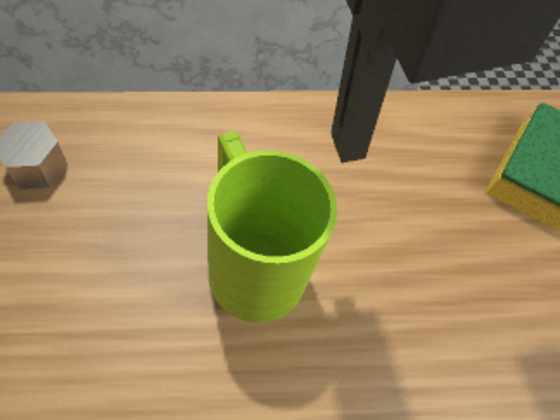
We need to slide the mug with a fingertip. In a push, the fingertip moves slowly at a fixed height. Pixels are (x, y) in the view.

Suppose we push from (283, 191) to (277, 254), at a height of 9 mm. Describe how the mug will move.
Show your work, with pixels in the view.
In the view, it goes mostly down.
The center of mass is at (258, 239). Projected to the push's height, it's at (253, 261).
The push's line passes right of the center of mass.
Pushing down, right of the center of mass, turns it clockwise.
Answer: It slides, and turns clockwise by about 20° (seen from above).
